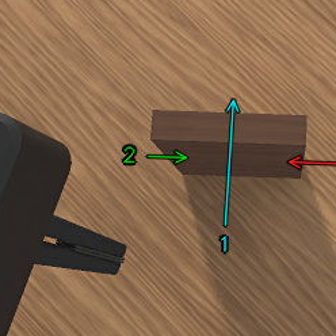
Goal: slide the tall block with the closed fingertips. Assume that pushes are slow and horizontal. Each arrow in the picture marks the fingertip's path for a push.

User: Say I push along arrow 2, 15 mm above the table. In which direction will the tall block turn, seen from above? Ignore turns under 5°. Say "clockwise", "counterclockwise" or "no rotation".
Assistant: no rotation
